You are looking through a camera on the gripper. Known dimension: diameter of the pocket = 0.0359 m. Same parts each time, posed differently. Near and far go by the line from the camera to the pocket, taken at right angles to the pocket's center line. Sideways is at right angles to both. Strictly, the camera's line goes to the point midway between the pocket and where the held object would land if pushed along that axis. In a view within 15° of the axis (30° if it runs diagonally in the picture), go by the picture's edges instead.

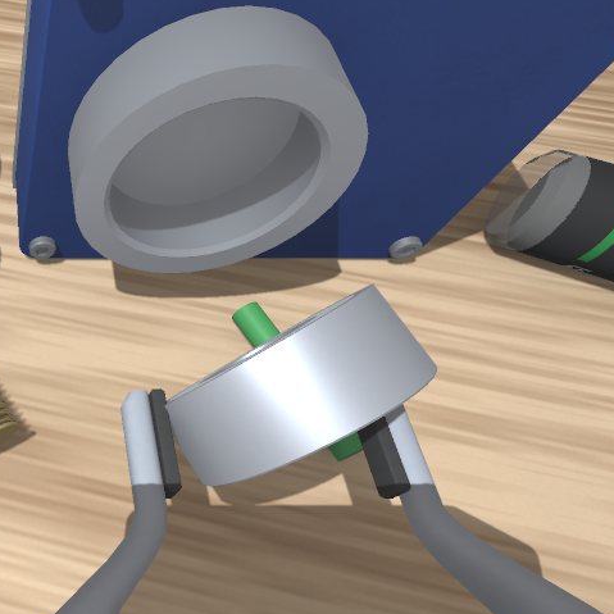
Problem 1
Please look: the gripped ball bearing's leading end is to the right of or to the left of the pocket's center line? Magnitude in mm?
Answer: 0.0 mm

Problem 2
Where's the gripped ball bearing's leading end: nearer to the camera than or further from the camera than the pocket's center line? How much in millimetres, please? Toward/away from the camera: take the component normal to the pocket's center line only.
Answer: 0.0 mm

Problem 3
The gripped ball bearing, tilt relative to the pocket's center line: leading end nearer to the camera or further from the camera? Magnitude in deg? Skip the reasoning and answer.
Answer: Nearer, 29°

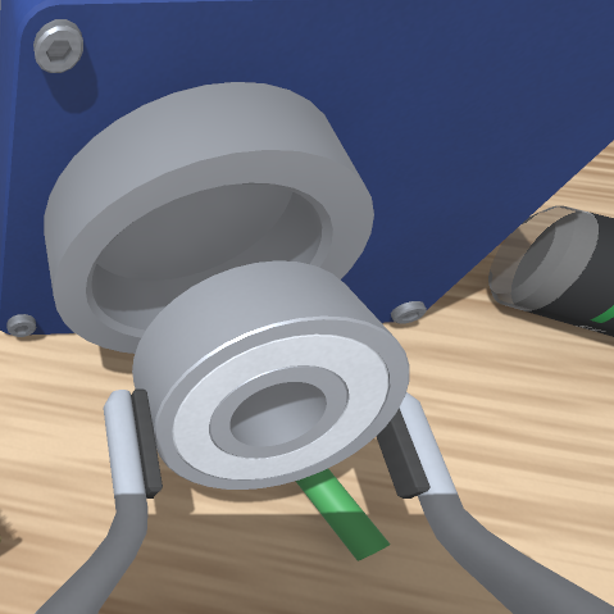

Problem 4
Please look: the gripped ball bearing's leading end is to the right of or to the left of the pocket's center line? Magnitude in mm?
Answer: Right, 1.7 mm

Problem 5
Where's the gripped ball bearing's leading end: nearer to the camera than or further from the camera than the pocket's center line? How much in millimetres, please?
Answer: Further, 7.4 mm

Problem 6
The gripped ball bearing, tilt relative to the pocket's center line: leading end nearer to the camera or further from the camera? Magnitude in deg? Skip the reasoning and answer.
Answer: Further, 16°

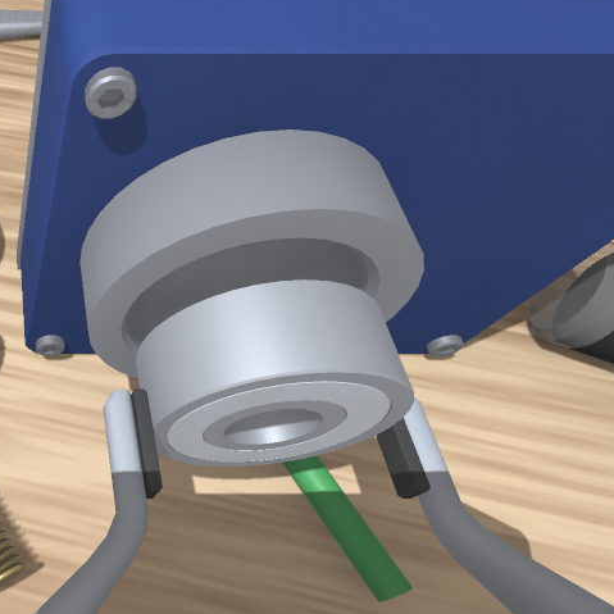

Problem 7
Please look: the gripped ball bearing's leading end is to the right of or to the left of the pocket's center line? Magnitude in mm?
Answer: 0.0 mm

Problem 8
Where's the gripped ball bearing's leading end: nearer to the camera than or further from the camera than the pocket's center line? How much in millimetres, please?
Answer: 0.0 mm

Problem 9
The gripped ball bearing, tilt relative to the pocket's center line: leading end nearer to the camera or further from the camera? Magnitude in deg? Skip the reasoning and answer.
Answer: 0°
